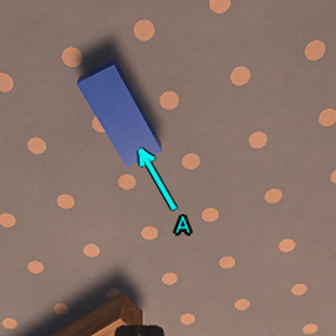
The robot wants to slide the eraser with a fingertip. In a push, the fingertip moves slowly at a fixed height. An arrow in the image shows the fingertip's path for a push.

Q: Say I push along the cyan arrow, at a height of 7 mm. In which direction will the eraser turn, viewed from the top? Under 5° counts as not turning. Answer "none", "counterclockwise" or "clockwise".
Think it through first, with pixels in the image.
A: The push goes from [173, 207] to [141, 151].
In the image, it goes mostly up.
The center of mass is at [121, 114].
The push's line passes through the center of mass.
Pushing up, through the center of mass, slides it with almost no turn.
Answer: none
